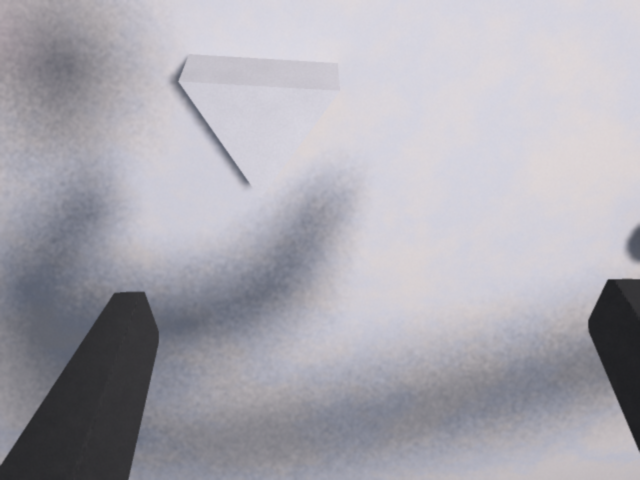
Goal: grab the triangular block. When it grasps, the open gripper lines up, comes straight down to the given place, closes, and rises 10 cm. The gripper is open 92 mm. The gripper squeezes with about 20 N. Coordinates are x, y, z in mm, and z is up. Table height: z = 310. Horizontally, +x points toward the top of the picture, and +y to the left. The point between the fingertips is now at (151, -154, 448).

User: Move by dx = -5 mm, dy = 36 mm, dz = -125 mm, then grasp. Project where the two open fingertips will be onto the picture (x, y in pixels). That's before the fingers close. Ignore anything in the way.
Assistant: (130, 69) and (371, 62)

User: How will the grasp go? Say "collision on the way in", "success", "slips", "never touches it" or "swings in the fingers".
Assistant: success

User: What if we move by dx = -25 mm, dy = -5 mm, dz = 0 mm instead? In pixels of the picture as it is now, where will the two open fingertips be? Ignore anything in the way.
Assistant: (195, 380) and (582, 370)
